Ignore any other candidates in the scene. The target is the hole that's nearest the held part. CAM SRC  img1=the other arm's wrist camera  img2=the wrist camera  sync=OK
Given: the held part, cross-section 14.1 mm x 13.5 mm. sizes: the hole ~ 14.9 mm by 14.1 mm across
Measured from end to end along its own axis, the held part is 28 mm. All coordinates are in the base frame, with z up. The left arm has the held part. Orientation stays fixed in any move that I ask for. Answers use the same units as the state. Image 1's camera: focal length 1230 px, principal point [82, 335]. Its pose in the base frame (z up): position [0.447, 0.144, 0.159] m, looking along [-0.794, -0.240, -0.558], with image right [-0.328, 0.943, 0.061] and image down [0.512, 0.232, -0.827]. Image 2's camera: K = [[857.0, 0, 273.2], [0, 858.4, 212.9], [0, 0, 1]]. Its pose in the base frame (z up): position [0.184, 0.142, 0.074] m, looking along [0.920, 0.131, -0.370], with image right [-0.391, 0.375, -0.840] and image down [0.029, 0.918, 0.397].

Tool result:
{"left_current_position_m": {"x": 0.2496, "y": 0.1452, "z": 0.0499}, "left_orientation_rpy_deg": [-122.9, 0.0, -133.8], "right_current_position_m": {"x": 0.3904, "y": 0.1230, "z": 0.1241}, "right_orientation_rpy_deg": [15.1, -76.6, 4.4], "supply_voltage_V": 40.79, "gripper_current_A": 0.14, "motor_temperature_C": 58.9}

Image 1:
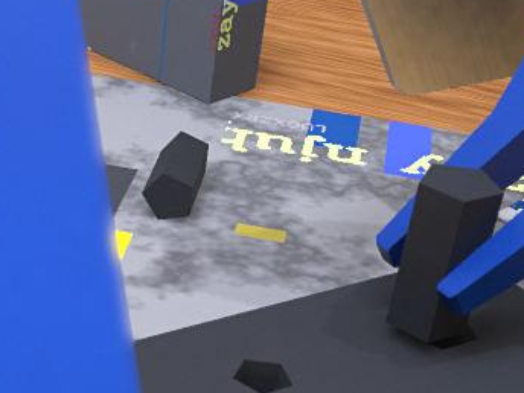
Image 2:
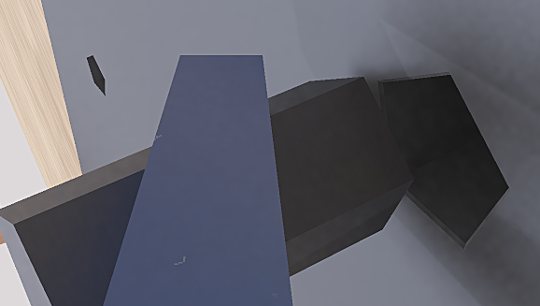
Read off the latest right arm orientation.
[15.1, -76.6, 4.4]
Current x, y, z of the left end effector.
{"x": 0.2496, "y": 0.1452, "z": 0.0499}
